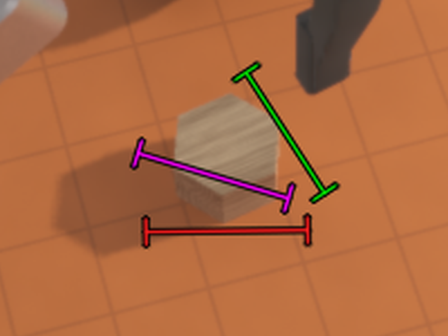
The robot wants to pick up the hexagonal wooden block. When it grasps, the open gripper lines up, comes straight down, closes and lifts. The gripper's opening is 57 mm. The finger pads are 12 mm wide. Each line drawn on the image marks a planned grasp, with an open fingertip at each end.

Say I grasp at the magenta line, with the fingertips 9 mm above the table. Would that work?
Yes
